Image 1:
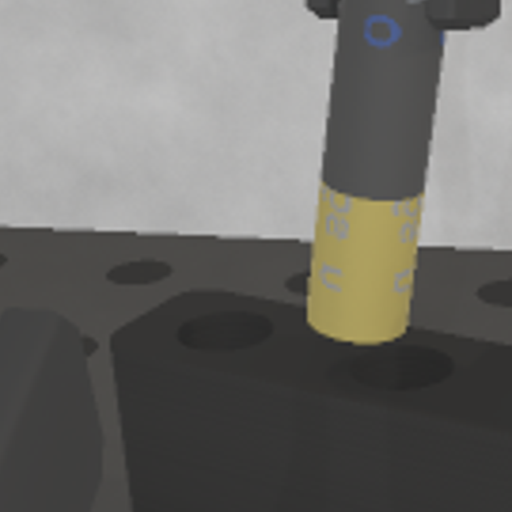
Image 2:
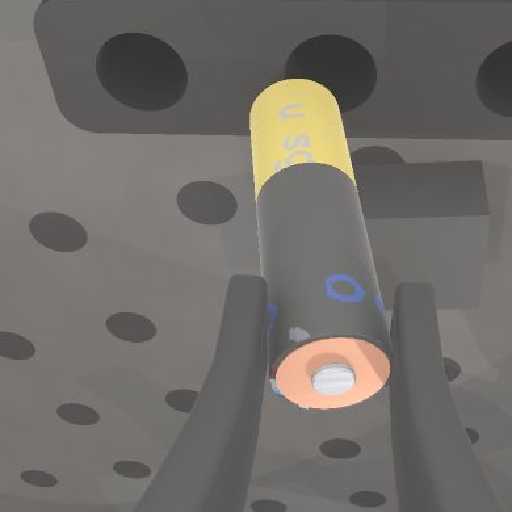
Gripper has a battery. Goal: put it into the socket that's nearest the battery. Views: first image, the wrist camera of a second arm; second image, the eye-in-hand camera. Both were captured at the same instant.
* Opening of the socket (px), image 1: (401, 367)
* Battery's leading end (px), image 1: (356, 322)
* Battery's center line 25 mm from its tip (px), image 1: (371, 192)
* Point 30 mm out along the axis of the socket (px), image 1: (395, 211)
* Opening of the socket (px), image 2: (330, 76)
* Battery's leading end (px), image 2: (294, 117)
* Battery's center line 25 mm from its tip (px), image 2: (306, 195)
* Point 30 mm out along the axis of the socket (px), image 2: (325, 172)
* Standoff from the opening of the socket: 9 mm
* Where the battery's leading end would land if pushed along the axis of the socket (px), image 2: (297, 90)
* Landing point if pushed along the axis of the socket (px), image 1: (358, 367)

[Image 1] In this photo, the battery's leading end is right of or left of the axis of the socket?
Left

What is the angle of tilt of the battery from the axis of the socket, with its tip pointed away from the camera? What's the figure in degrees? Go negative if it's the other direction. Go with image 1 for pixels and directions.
2

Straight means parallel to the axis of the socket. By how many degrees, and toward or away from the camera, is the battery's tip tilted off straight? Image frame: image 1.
2 degrees, away from the camera.
